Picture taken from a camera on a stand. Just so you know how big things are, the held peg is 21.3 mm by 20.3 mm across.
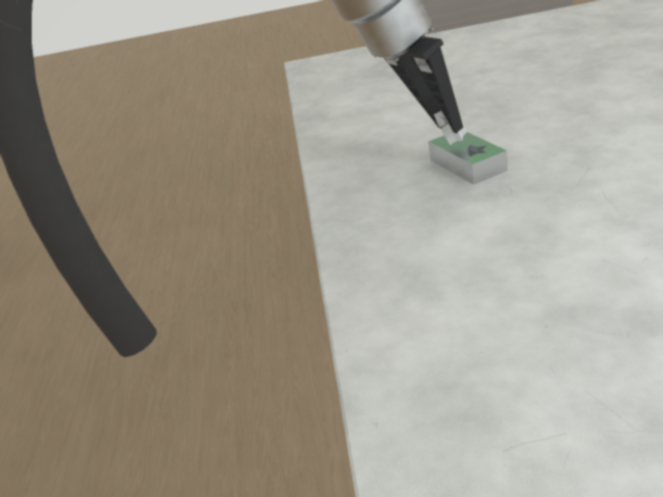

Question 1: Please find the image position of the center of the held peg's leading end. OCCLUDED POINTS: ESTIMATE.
x=457, y=137
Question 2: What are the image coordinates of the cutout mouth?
x=474, y=150
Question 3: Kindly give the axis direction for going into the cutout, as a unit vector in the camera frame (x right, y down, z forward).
[0.16, 0.83, 0.53]
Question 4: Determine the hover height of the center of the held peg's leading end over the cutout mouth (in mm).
9 mm
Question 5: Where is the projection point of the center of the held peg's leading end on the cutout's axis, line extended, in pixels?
x=474, y=141
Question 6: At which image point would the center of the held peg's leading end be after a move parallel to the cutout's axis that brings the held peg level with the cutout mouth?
x=458, y=145
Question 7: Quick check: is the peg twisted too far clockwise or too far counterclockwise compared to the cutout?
clockwise
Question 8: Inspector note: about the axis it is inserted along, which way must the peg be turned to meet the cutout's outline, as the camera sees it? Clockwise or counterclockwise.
counterclockwise
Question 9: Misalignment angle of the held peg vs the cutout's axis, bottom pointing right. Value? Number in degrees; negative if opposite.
21
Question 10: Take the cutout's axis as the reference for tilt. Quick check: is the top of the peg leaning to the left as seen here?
Yes.
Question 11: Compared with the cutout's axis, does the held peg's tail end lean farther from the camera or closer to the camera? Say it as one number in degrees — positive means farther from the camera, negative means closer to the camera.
-9
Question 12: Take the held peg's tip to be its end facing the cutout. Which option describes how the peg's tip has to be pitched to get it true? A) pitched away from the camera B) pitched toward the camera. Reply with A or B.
B
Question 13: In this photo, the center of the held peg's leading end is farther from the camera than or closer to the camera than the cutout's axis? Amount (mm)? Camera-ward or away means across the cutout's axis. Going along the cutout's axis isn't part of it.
Hard to tell from this view: somewhere between 12 mm farther and 22 mm farther. A closer look or another angle would help.
